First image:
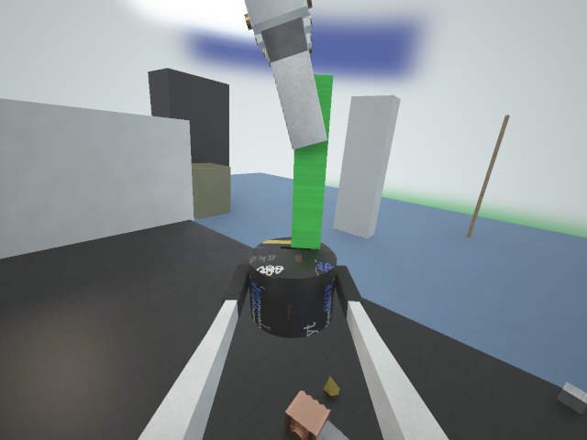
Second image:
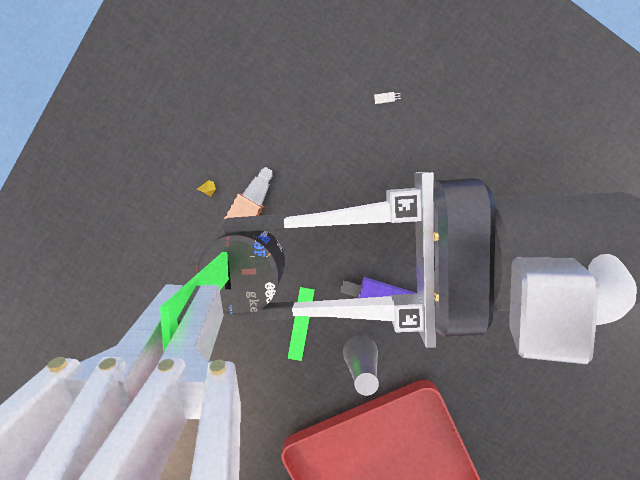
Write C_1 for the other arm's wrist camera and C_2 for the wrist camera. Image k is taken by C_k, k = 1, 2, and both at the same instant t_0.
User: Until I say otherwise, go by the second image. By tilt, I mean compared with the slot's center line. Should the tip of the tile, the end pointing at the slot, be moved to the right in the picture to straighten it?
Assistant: Yes
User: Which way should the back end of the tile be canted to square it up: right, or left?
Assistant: It should be canted left.
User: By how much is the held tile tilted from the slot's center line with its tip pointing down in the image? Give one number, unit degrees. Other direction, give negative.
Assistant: +1
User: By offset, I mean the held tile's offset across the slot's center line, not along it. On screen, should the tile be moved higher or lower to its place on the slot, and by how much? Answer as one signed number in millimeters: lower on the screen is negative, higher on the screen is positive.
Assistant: -6 mm
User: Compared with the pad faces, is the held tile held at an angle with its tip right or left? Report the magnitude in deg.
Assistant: left, 2°
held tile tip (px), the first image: (305, 247)
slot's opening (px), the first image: (295, 248)
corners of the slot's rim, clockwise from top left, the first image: (280, 246), (310, 247), (310, 249), (280, 248)
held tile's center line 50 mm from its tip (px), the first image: (310, 155)
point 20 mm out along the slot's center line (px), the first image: (296, 213)
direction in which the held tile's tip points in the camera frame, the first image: [-0.03, 0.94, 0.35]
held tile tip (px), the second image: (225, 265)
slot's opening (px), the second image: (226, 275)
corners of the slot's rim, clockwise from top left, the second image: (222, 260), (228, 260), (231, 289), (225, 289)
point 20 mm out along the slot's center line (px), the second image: (216, 286)
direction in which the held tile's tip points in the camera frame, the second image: [-0.02, -0.18, 0.98]
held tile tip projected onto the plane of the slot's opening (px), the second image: (225, 265)
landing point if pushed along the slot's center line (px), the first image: (305, 248)
